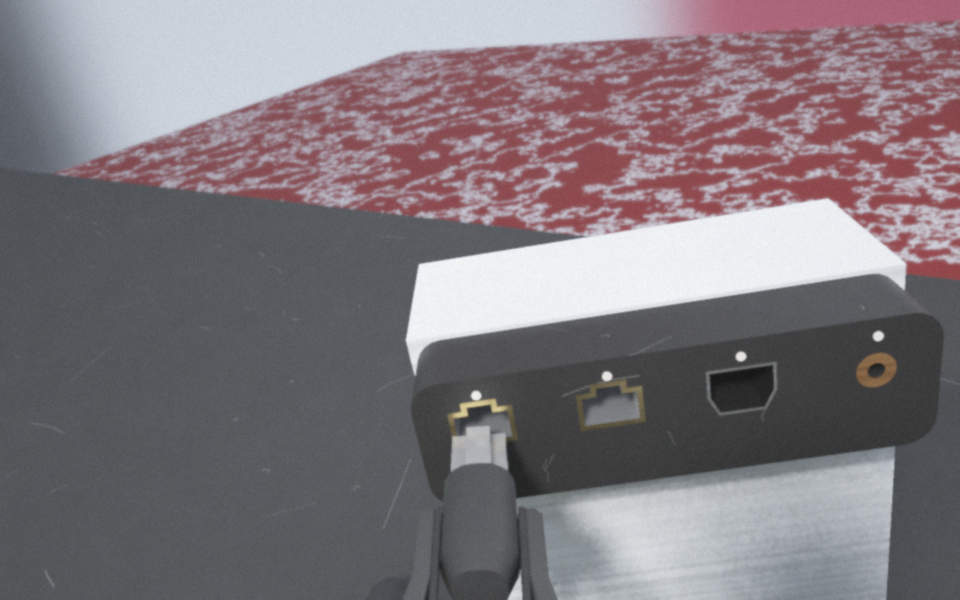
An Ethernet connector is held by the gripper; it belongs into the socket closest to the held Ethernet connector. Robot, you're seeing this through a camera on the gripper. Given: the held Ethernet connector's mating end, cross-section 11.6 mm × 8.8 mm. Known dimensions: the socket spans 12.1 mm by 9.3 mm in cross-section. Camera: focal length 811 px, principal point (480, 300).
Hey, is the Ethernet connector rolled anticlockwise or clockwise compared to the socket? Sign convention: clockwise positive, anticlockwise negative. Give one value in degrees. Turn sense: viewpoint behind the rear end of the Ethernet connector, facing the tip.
5

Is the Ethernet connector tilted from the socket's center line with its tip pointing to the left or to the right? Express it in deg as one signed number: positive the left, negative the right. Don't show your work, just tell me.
0

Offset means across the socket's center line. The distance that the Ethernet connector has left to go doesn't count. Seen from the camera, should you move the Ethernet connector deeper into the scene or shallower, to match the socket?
Shallower

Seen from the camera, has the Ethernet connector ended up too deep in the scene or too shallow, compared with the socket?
Too deep
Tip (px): (480, 446)
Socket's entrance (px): (482, 427)
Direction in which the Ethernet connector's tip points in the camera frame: [0.00, -0.43, 0.90]
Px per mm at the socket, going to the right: 4.5
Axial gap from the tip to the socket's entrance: 2.6 mm
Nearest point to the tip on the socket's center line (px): (482, 434)
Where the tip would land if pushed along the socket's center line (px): (480, 439)
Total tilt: 0°
